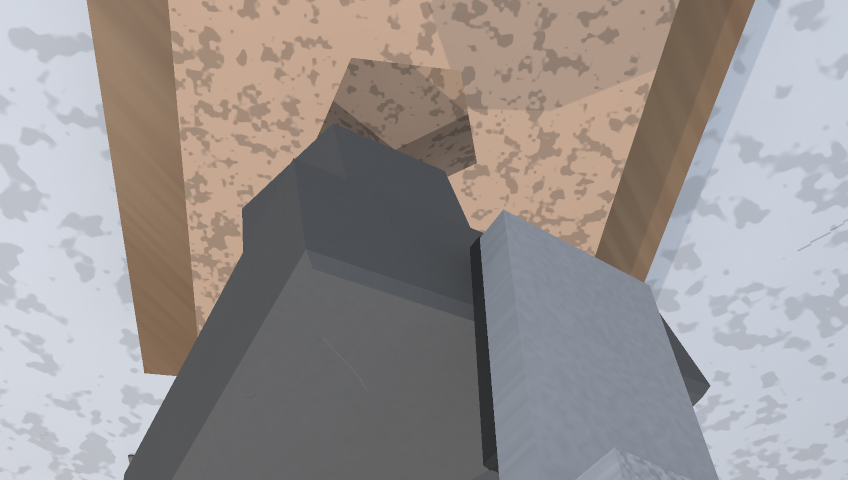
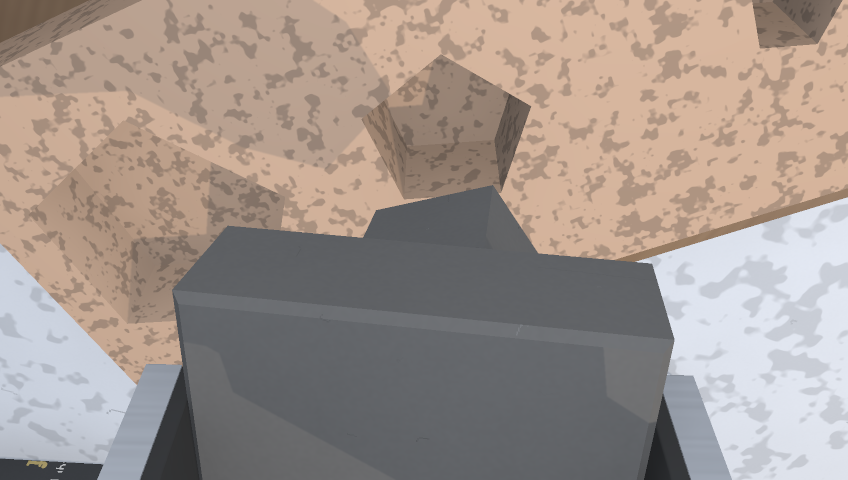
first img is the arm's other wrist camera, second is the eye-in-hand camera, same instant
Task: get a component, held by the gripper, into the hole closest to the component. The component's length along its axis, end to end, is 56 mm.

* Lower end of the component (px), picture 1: [349, 216]
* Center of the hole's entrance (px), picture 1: [398, 130]
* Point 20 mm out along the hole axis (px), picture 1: [394, 181]
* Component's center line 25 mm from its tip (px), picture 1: [371, 311]
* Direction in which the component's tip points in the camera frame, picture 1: [-0.21, -0.58, 0.79]
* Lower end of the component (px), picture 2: [455, 270]
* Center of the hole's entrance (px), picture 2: [447, 137]
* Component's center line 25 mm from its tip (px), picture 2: [439, 349]
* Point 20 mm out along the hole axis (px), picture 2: [449, 188]
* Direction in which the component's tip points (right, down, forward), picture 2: [0.13, -0.44, 0.89]
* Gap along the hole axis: 35.8 mm
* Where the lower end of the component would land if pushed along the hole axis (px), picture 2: [451, 167]
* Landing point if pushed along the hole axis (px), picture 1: [365, 118]
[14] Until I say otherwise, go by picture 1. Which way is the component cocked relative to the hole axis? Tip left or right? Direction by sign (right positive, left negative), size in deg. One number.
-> -12
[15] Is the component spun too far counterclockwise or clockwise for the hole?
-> Clockwise
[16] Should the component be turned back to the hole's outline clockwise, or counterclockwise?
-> counterclockwise
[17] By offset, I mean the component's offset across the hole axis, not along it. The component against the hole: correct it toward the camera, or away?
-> away
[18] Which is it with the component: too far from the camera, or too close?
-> Too close to the camera, 1.9 mm.
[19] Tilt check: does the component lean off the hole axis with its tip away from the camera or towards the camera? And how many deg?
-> 3° away
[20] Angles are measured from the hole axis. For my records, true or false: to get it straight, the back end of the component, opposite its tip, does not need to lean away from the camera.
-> False
